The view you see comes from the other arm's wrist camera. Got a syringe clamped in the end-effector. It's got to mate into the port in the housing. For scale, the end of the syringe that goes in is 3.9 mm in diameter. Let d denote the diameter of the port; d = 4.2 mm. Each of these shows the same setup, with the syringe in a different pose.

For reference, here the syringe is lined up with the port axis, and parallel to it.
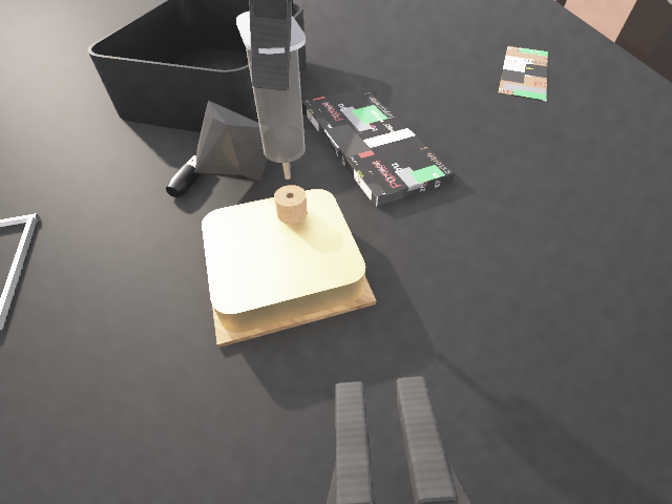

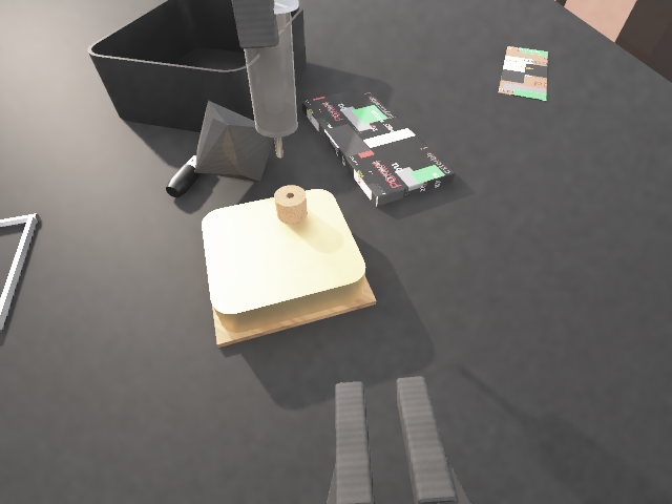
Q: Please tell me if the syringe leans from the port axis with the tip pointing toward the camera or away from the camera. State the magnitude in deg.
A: Toward, 2 degrees

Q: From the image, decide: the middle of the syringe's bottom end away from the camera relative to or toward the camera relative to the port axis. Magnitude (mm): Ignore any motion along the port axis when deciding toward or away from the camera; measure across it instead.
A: Away, 7.0 mm

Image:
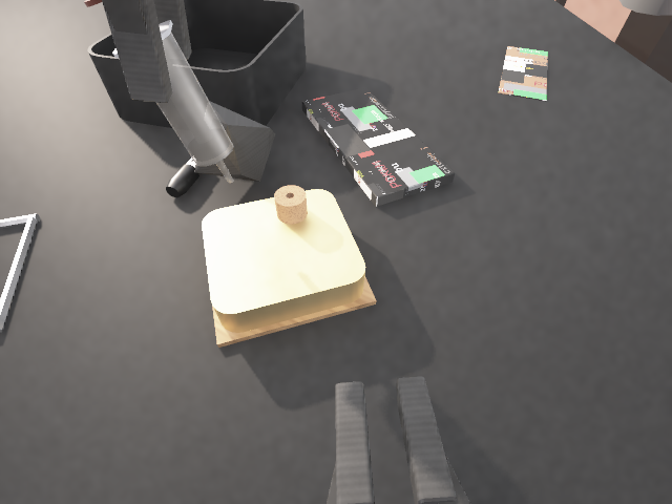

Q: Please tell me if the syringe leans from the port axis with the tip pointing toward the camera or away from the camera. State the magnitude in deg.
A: Toward, 9 degrees

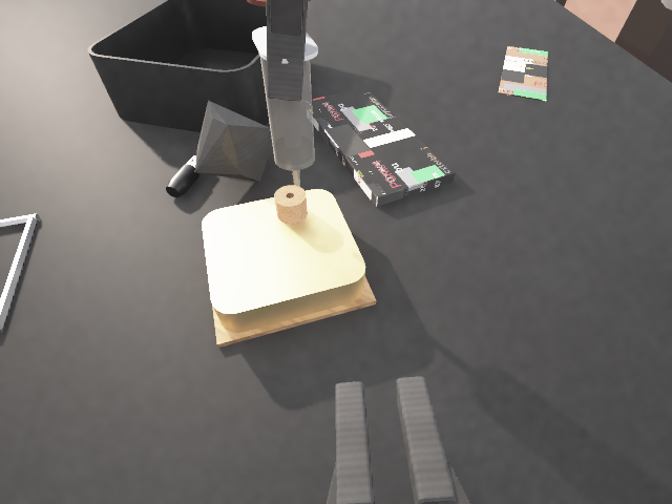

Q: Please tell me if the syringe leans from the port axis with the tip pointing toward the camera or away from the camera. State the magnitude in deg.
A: Toward, 3 degrees

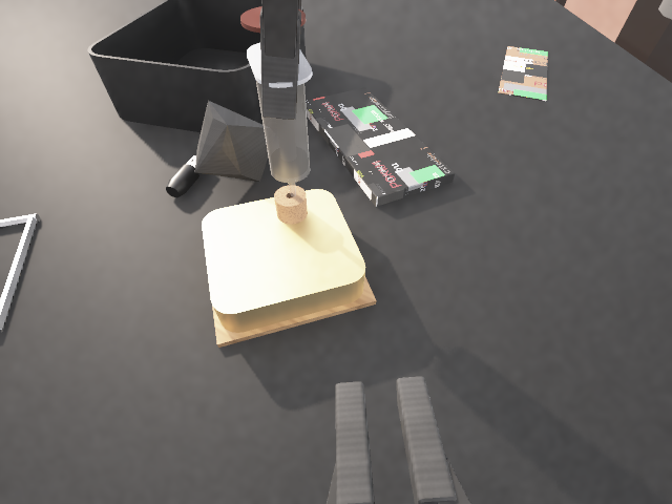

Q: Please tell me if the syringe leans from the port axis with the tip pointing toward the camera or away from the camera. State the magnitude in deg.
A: 0 degrees

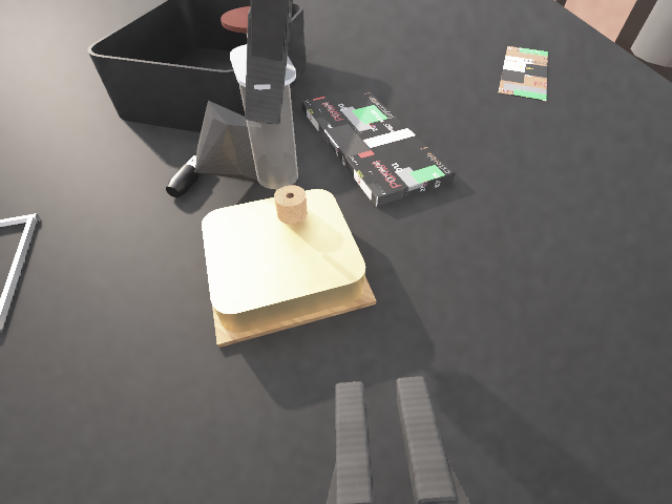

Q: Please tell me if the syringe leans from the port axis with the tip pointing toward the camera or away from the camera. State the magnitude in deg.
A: Toward, 2 degrees

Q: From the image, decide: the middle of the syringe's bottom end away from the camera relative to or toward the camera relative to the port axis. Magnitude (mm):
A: Toward, 6.3 mm

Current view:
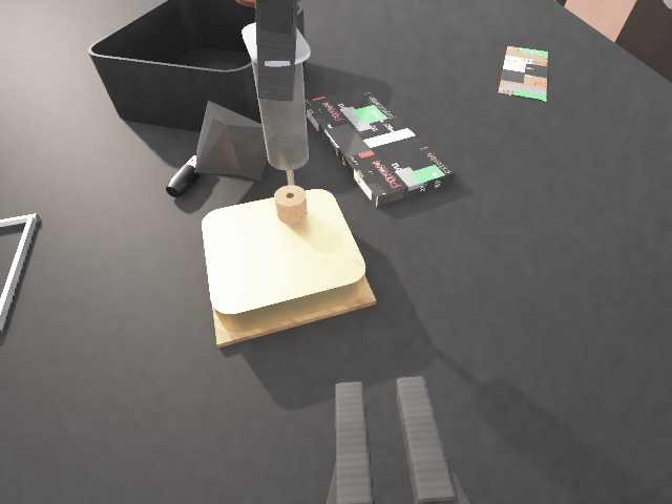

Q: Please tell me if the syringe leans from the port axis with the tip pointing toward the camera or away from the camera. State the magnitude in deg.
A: 0 degrees

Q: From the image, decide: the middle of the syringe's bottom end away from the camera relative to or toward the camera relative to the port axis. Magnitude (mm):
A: Toward, 0.4 mm

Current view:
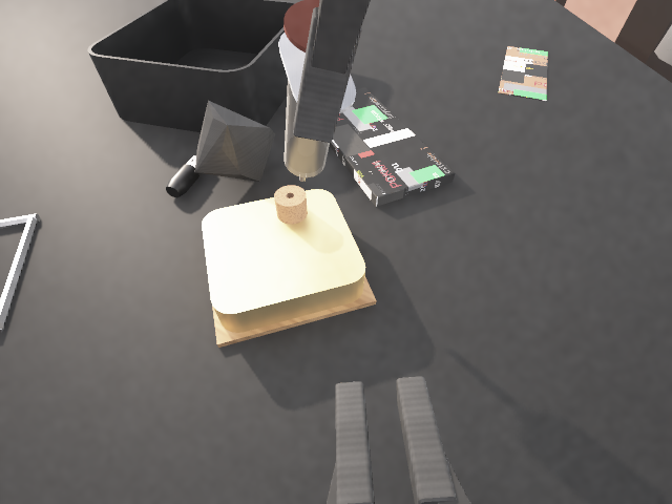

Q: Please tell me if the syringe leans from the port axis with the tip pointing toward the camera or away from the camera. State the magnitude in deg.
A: Away, 19 degrees
